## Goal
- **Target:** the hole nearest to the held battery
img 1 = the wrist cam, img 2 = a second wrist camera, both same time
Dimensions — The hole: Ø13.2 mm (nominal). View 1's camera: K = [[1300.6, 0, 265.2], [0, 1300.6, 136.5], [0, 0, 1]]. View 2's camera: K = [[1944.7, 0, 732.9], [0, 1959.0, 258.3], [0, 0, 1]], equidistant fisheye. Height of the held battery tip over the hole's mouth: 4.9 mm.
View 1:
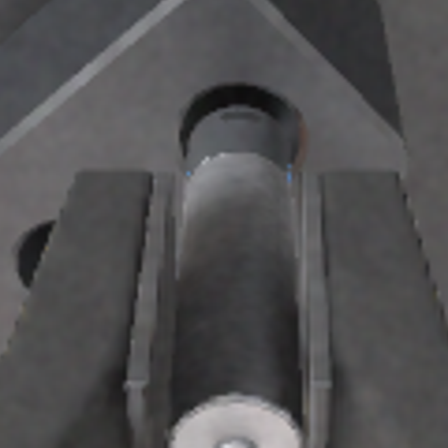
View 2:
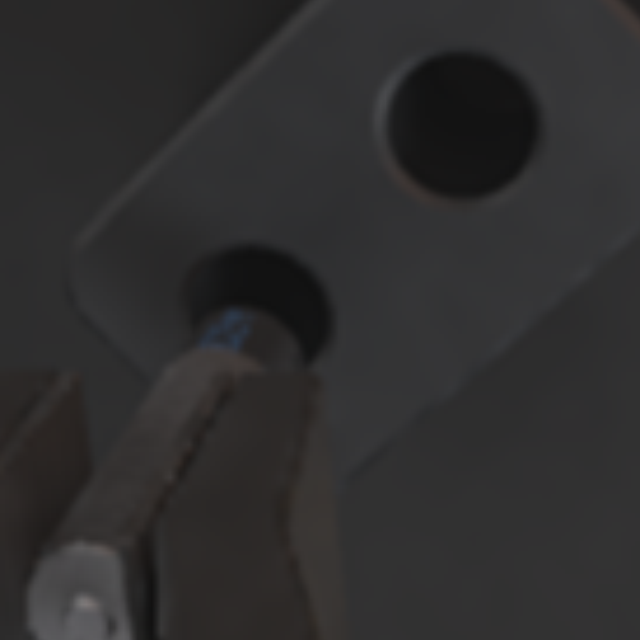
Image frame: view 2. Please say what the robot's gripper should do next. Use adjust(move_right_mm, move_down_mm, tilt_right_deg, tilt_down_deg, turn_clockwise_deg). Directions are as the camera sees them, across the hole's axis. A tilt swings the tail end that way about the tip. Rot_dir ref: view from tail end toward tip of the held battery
adjust(0.0, -2.1, 1, 0, 0)
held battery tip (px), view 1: [238, 148]
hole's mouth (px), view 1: [240, 142]
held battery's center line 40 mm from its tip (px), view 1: [236, 414]
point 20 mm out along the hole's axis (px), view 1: [236, 249]
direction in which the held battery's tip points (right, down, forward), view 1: [-0.01, -0.51, 0.86]
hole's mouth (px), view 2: [256, 318]
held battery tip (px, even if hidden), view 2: [246, 362]
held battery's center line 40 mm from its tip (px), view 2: [109, 587]
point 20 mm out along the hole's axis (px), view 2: [200, 411]
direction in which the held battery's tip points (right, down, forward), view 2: [0.01, -0.34, 0.94]
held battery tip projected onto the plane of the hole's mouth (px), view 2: [258, 340]
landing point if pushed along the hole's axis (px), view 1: [239, 125]
